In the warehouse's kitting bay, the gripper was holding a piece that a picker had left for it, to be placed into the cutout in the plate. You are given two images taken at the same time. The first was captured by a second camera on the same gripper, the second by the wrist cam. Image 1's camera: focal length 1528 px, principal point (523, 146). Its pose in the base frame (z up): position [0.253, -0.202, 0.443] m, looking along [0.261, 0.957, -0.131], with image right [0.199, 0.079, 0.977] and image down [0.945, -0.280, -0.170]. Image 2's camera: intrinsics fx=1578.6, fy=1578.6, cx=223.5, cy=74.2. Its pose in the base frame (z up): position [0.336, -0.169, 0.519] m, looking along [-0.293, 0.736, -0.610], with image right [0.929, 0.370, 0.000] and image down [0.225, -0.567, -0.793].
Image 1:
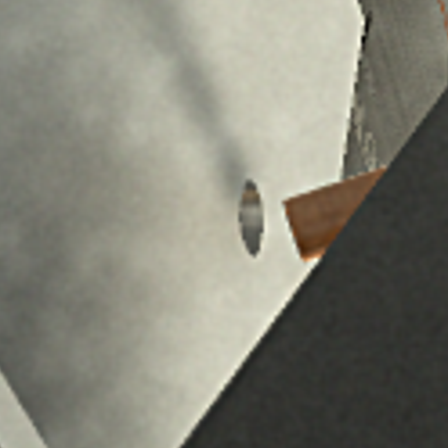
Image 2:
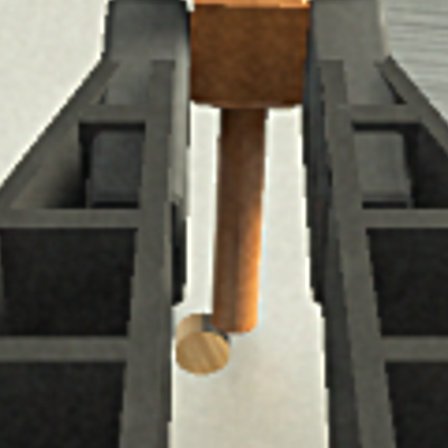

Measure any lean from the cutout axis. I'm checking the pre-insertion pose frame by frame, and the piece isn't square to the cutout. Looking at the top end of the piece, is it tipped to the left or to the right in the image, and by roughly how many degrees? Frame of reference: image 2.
To the right, about 2.3°
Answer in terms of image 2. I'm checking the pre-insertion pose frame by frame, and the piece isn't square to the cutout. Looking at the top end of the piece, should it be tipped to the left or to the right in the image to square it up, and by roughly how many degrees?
To the left, about 2.3°
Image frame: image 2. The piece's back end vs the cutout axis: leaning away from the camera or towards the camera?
away
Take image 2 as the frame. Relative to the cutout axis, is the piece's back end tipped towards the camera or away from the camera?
away
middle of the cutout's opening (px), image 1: (251, 218)
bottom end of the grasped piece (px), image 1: (291, 231)
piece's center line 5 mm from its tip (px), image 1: (340, 214)
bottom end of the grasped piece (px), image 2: (233, 316)
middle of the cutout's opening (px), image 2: (202, 343)
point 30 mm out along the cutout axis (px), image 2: (199, 117)
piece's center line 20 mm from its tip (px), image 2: (242, 135)
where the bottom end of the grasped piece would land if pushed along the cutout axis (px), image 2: (233, 335)
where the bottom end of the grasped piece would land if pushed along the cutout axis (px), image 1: (264, 236)
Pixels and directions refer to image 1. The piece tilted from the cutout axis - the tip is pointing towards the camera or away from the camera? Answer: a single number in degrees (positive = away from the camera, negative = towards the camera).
-15.6
